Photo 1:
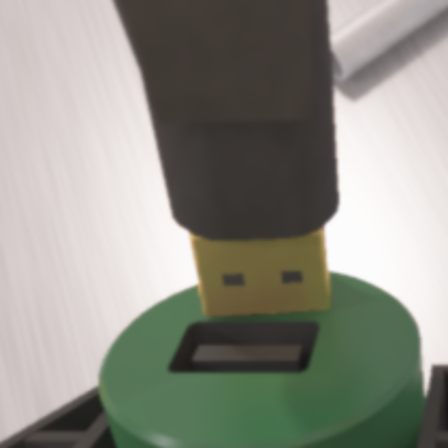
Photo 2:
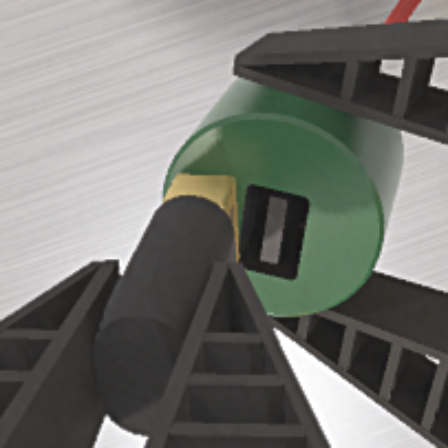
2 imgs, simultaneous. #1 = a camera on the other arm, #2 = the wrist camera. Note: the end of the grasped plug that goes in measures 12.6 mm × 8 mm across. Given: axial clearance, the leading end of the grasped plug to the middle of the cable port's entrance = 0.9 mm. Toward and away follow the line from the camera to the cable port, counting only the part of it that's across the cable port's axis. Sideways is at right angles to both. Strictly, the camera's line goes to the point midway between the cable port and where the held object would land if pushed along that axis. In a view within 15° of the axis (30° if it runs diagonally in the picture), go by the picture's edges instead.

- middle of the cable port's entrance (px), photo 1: [246, 346]
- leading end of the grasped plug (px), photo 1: [268, 290]
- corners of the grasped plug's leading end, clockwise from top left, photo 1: [208, 269], [329, 264], [331, 311], [203, 318]
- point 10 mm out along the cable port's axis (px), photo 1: [227, 256]
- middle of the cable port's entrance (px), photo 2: [272, 233]
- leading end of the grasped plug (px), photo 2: [207, 218]
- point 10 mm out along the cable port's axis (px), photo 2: [254, 271]
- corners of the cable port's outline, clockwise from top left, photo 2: [247, 182], [311, 198], [296, 281], [235, 267]
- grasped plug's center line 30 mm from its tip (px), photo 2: [160, 339]
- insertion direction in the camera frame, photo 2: [0.14, -0.50, 0.86]
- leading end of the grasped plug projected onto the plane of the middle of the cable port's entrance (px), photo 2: [209, 215]
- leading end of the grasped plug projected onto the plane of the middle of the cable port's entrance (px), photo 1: [270, 297]
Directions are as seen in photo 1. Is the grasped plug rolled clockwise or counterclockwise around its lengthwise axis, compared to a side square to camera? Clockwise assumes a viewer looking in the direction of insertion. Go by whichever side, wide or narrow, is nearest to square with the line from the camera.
clockwise
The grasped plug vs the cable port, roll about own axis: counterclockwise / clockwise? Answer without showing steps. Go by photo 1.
counterclockwise
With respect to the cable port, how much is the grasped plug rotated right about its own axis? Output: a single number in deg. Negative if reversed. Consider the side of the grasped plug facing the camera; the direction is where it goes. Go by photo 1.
10
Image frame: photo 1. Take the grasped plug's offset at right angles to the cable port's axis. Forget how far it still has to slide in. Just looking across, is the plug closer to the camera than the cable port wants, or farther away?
farther away
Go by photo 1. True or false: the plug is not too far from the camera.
False
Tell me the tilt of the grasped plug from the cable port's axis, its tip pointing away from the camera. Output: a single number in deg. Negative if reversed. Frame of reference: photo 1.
7
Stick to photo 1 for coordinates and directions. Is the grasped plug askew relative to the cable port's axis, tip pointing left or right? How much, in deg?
left, 2°
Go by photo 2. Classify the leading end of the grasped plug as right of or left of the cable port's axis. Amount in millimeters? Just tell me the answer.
left, 8.5 mm
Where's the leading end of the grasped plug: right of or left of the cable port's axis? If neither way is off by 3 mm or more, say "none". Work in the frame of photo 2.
left
